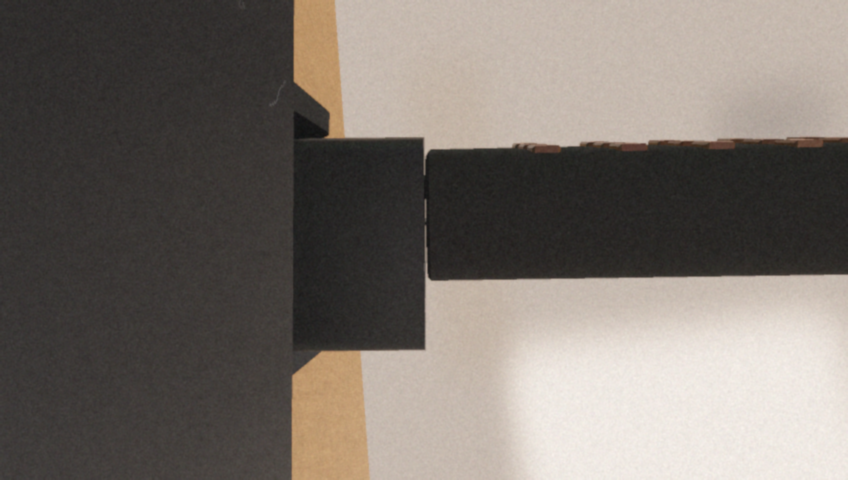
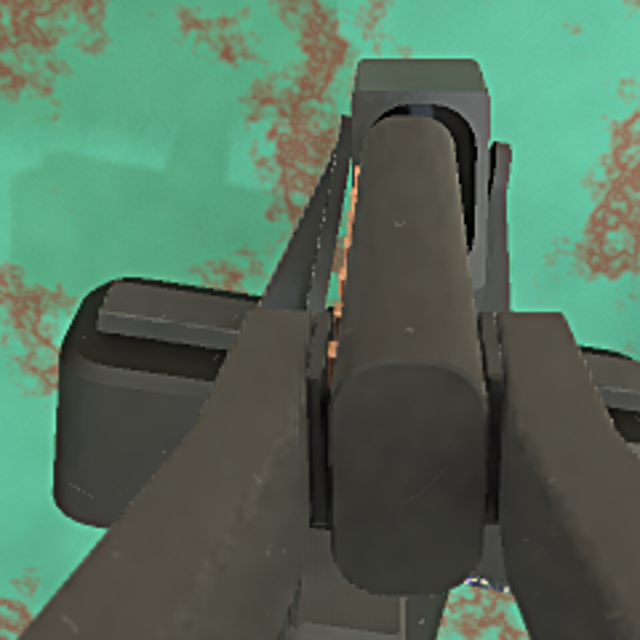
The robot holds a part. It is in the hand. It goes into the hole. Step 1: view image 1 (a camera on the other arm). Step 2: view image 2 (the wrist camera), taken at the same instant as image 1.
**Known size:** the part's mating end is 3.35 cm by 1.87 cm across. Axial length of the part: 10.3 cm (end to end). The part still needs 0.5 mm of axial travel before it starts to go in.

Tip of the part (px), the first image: (427, 208)
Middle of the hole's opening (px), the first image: (424, 223)
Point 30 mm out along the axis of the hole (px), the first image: (607, 221)
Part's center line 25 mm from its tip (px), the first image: (581, 206)
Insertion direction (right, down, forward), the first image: [-1.00, 0.01, 0.01]
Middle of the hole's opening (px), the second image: (420, 193)
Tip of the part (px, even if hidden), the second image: (408, 194)
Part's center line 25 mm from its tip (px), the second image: (408, 239)
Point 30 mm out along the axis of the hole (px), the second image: (423, 246)
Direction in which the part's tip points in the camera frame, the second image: [-0.01, -0.38, 0.93]
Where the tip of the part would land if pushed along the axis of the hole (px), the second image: (408, 193)
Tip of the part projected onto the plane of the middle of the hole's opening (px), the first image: (424, 208)

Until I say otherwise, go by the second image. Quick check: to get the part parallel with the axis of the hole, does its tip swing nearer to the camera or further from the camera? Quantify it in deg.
1 deg further

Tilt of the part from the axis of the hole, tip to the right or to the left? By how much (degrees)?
1 deg right

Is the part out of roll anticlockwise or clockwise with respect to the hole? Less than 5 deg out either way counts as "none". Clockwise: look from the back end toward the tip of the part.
none

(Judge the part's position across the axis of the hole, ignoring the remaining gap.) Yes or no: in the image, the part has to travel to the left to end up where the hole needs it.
No

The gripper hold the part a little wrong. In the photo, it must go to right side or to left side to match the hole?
Right side
